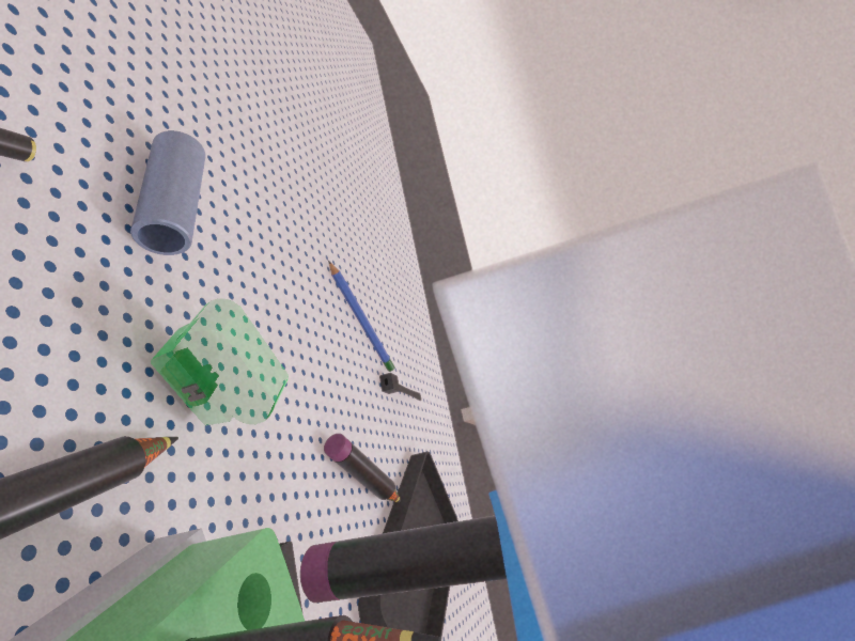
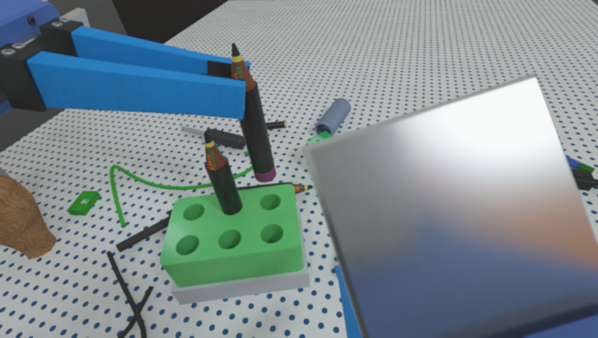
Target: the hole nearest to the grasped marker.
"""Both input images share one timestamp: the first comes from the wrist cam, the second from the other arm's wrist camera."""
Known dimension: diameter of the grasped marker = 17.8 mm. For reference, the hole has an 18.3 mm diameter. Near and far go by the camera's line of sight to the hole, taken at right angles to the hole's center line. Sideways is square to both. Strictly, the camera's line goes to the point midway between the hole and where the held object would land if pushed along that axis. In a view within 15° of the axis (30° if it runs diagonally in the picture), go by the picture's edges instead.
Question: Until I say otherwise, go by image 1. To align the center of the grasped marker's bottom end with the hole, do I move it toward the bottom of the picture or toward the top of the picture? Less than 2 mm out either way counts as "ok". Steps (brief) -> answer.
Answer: Leading end at (313, 573), hole at (255, 601)
Gap along the axis ≈ 25.8 mm
Pushed straight in, it lands at (250, 585)
Its miss has a component of 17.2 px toward the top of the picture
Scale that way ≈ 3.18 px/mm
Offset = 17.2 / 3.18 = 5.4 mm
Final answer: Down
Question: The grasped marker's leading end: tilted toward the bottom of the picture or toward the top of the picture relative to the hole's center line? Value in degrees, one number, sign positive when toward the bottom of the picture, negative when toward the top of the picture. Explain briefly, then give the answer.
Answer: Leading end at (313, 573)
50 mm back along its center line: (451, 553)
If it were straight, that would be at (451, 547)
The difference has a component of 5.5 px toward the bottom of the picture
At about 3.53 px/mm, that's 5.5 / 3.53 = 1.6 mm
Its rear end leans asin(1.6 / 50) = 2° that way, so its leading end points toward the top of the picture
Final answer: -2
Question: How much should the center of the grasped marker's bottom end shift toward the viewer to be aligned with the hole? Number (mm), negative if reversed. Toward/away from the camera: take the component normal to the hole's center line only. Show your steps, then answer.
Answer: Image 1: leading end at (313, 573), hole at (255, 601)
Image 2: leading end at (265, 175), hole at (270, 201)
Let g be the gap along the axis, d the offset away from image 1's camera, and s the offset downward in image 1
s ≈ -5.4 mm
In image 1 it looks 18.6 mm out along the axis: 0.79 g + 0.62 d + 0.01 s = 18.6
In image 2 it looks 21.7 mm out along the axis: 0.67 g - 0.43 d - 0.61 s = 21.7
Solving: g = 25.7 mm, d = -2.7 mm
Final answer: -2.7
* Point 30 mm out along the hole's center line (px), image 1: (329, 588)
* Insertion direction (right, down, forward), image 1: [-0.92, 0.29, 0.27]
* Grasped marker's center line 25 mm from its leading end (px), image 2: (260, 152)
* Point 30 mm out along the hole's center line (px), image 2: (264, 177)
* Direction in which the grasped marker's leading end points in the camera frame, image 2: [0.09, 0.71, 0.70]
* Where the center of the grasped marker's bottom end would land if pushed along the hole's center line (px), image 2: (270, 196)
